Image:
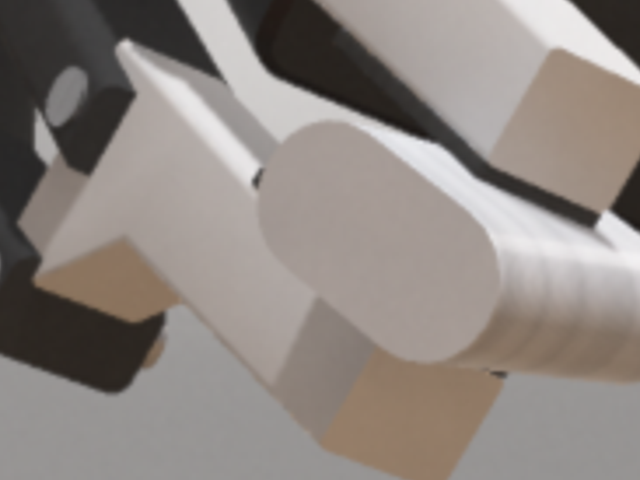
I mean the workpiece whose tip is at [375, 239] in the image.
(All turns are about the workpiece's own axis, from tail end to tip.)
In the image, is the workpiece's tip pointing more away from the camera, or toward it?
toward

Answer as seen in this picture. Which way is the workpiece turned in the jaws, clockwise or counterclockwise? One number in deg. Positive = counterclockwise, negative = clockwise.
-2

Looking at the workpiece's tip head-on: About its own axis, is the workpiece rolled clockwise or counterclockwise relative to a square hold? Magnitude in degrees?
clockwise, 2°

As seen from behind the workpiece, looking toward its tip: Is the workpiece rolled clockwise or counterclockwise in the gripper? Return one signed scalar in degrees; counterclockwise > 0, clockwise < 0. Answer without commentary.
2
